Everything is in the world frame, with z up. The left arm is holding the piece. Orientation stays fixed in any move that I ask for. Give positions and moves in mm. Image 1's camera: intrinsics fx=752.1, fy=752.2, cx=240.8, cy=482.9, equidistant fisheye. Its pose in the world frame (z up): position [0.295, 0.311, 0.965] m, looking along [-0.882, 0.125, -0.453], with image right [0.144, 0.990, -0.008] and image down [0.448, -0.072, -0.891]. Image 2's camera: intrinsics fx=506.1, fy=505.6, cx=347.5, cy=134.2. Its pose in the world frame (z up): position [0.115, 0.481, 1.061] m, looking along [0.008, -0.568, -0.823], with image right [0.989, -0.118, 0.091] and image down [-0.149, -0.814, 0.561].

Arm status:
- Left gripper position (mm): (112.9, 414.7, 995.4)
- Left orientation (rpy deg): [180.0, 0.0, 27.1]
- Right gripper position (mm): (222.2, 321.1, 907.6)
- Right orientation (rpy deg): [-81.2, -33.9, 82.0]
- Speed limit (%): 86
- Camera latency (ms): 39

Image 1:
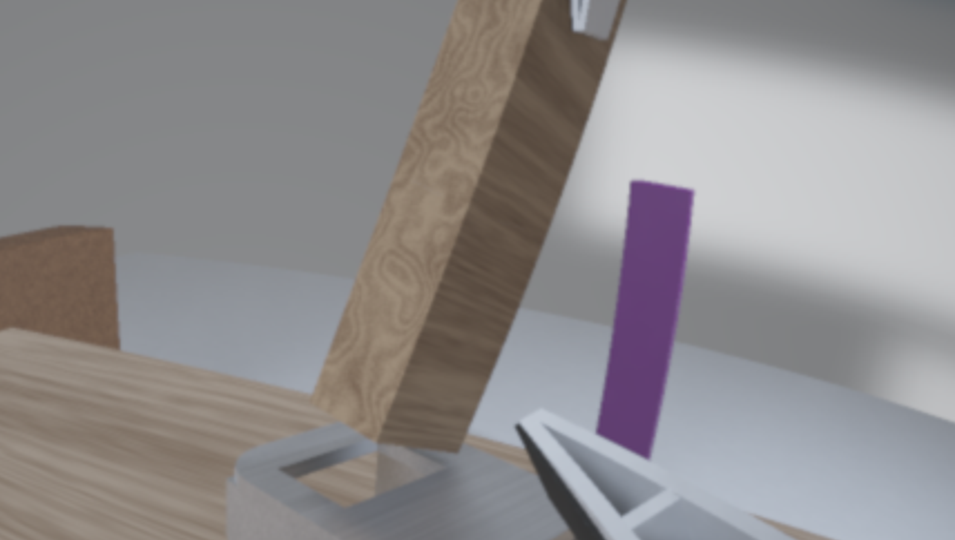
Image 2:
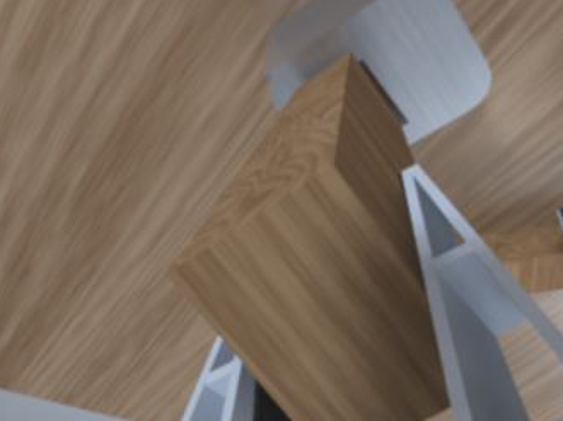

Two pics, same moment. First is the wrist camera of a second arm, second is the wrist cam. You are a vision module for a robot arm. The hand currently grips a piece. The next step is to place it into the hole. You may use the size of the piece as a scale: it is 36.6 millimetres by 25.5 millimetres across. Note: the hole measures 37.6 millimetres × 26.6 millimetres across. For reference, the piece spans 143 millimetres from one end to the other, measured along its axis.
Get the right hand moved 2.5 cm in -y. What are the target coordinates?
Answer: (222.2, 296.1, 907.6)
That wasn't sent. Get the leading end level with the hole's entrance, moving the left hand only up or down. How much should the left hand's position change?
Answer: (0.0, 0.0, -9.1)
